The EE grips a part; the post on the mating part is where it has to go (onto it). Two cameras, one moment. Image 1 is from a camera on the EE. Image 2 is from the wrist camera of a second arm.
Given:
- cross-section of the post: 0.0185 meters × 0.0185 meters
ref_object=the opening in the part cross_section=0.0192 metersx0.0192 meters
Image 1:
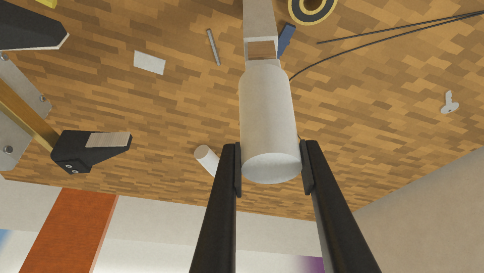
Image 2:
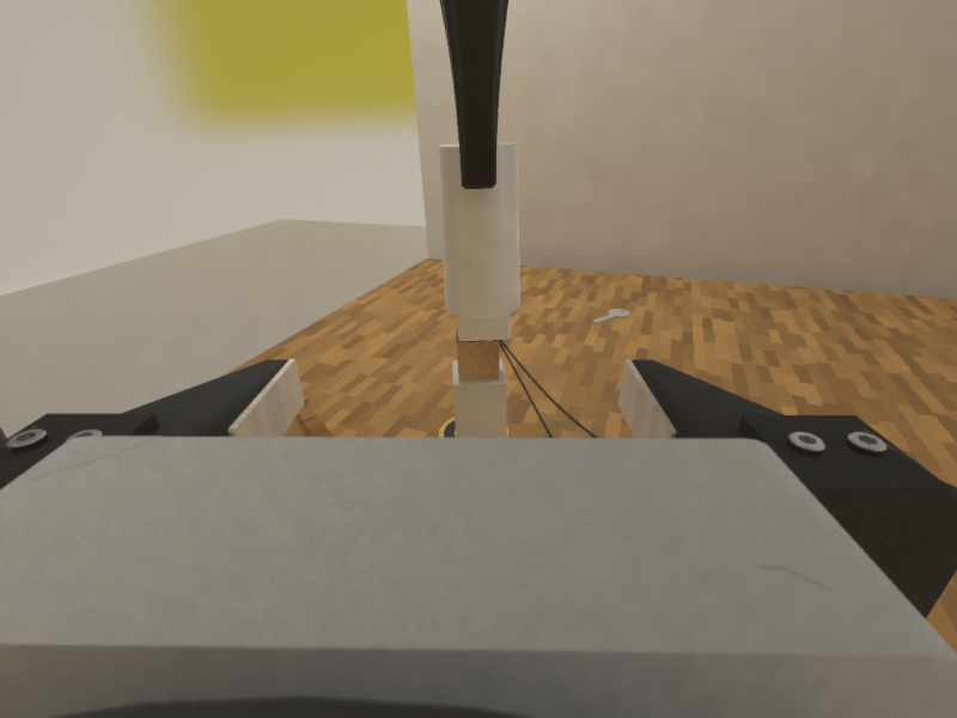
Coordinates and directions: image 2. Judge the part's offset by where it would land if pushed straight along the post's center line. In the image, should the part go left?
Yes

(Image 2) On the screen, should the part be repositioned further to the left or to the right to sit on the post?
It should be repositioned further to the left.

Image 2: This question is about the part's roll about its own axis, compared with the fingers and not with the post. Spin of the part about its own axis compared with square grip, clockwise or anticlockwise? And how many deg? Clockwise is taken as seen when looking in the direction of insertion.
0.0 deg
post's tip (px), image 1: (262, 69)
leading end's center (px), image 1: (262, 73)
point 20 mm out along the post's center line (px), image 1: (264, 88)
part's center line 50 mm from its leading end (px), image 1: (267, 128)
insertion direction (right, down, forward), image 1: [0.00, -0.78, 0.63]
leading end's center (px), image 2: (483, 330)
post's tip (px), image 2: (476, 332)
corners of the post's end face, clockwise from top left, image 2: (456, 325), (495, 323), (498, 340), (456, 342)
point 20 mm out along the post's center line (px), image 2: (475, 290)
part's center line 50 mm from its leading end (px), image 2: (480, 216)
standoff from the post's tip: 1.2 mm
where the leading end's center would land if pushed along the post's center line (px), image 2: (483, 332)
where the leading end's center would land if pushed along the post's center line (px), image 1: (262, 72)
